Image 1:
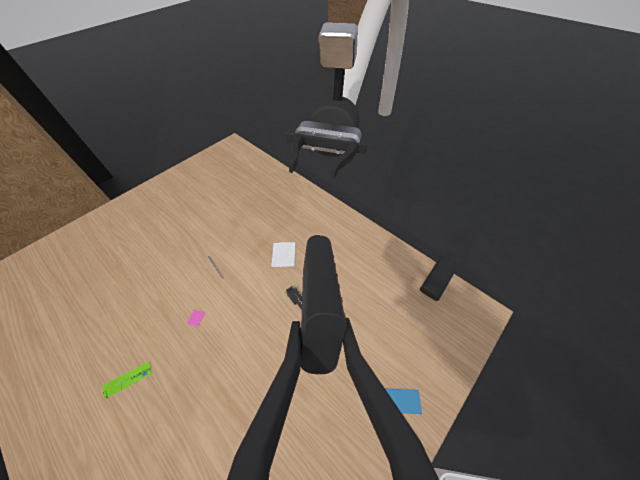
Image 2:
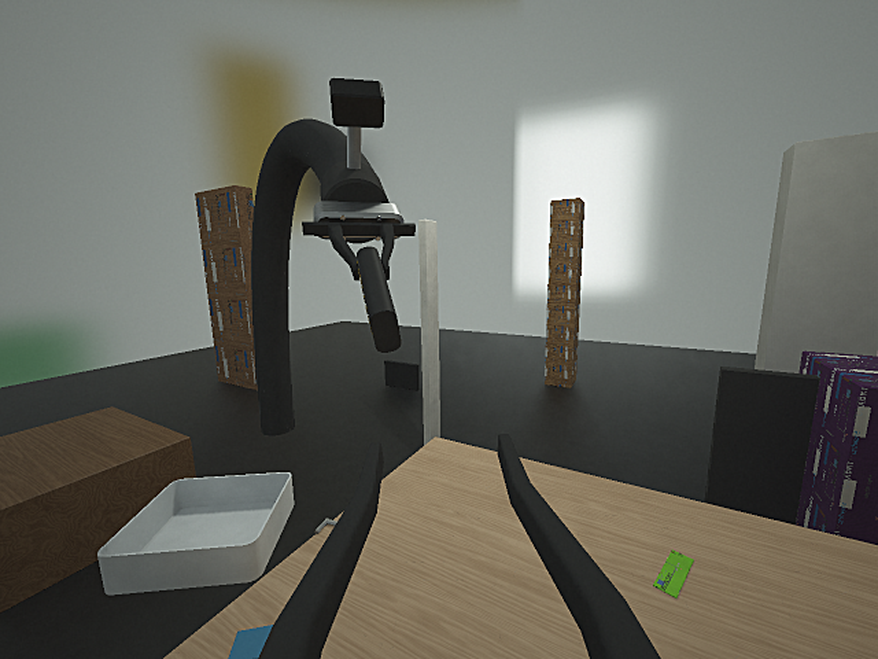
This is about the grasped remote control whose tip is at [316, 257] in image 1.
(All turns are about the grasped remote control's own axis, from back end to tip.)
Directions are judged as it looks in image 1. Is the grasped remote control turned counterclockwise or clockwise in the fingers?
Clockwise
